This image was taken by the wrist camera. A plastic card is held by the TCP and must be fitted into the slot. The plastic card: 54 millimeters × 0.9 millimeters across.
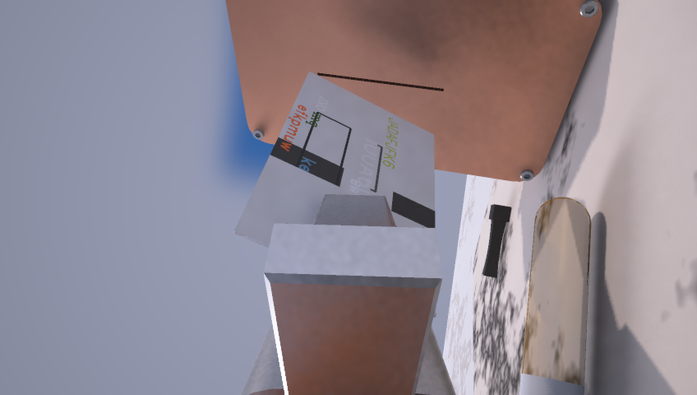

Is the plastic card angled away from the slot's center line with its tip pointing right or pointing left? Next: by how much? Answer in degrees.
Left, 4 deg
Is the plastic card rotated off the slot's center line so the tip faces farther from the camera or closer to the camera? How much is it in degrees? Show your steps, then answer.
If it were straight, the plastic card would be seen about 34° from end-on
It's seen about 29° from end-on
Its tail end leans 34 - 29 = 5° closer to the camera, so its tip points farther from the camera
=> Farther, 5 deg
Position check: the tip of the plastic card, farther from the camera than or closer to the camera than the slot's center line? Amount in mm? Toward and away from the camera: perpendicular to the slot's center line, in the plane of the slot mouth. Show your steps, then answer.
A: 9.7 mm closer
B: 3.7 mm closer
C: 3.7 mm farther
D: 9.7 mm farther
Tip at (372, 104), slot at (379, 81)
Gap along the axis ≈ 22.9 mm
Pushed straight in, it lands at (383, 75)
Its miss has a component of 7.9 px closer to the camera
Scale that way ≈ 2.12 px/mm
Offset = 7.9 / 2.12 = 3.7 mm
=> B
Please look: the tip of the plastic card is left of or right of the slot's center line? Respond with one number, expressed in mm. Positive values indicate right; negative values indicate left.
0.7
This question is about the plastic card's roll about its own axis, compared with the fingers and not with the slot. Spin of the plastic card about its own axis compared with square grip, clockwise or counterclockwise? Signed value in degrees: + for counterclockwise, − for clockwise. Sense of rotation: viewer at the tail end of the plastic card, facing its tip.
-25
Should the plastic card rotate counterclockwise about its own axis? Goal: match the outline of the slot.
Yes
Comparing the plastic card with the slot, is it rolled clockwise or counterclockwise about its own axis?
Clockwise
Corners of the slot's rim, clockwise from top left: (319, 73), (441, 88), (440, 91), (319, 75)
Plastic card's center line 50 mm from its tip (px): (357, 184)
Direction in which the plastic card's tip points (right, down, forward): [0.14, -0.64, 0.76]
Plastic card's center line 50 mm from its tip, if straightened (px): (341, 192)
